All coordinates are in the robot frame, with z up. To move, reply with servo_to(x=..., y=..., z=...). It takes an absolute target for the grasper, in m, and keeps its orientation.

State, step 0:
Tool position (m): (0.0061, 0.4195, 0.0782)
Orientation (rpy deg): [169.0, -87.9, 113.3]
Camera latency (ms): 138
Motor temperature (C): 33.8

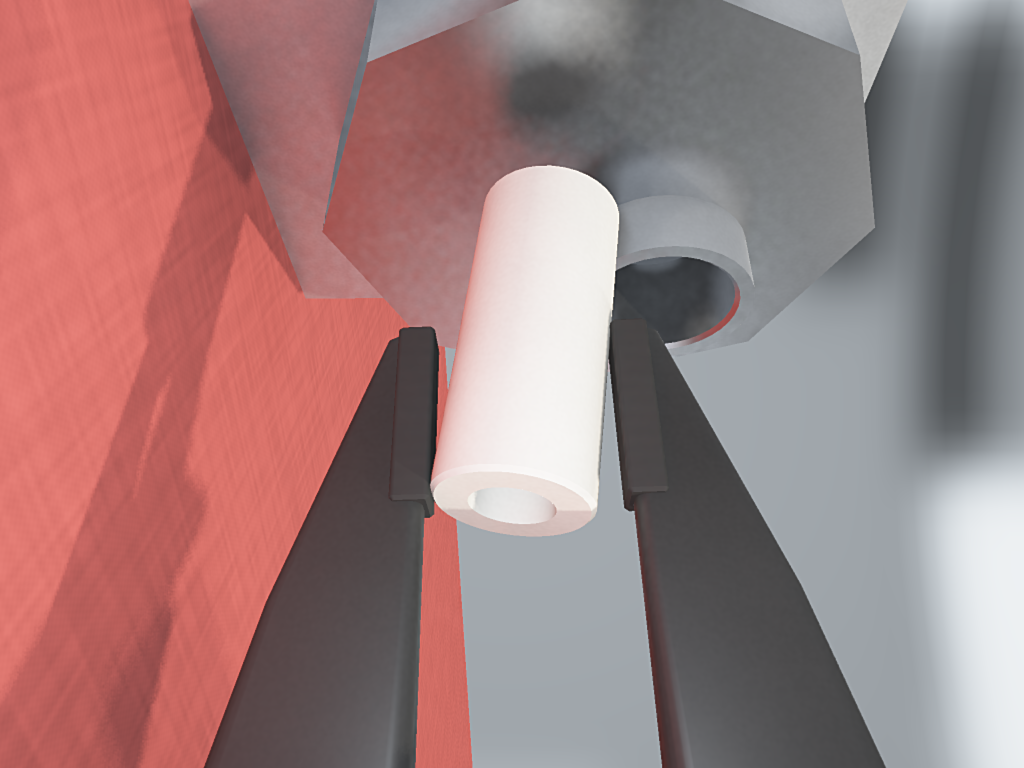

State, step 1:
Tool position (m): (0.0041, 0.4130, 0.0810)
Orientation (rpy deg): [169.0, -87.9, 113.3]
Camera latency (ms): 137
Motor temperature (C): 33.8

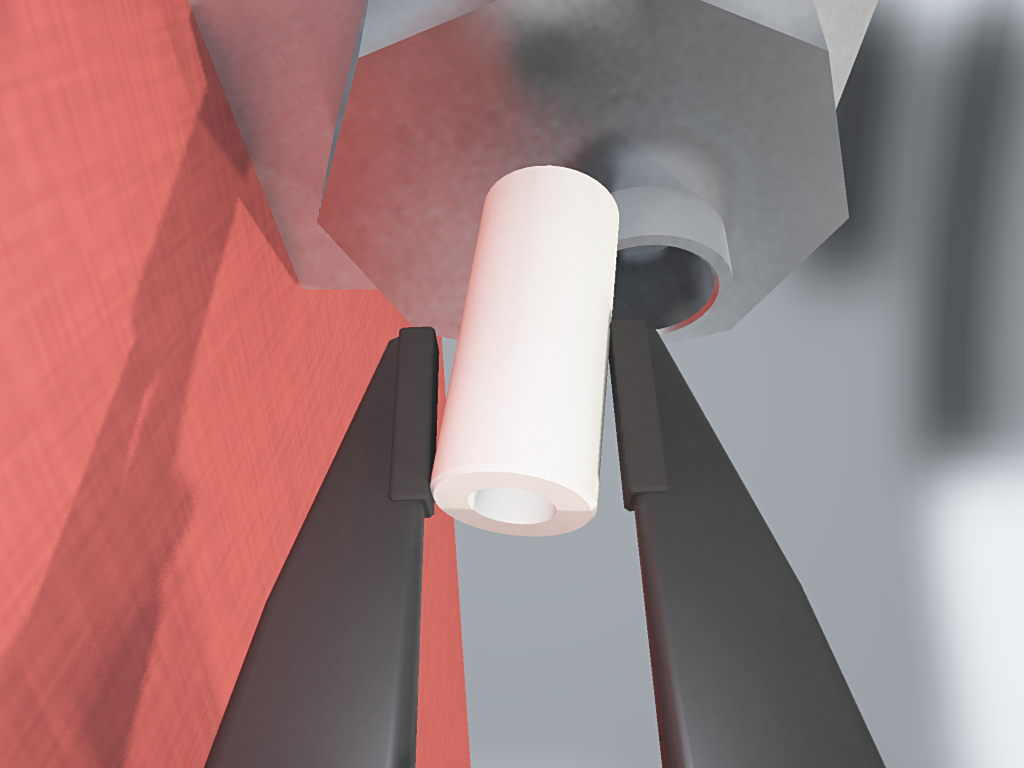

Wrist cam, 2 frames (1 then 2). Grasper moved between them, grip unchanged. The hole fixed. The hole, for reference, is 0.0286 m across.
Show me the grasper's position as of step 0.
(0.0061, 0.4195, 0.0782)
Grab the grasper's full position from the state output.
(0.0041, 0.4130, 0.0810)
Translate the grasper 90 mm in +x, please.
servo_to(x=0.0941, y=0.4130, z=0.0810)
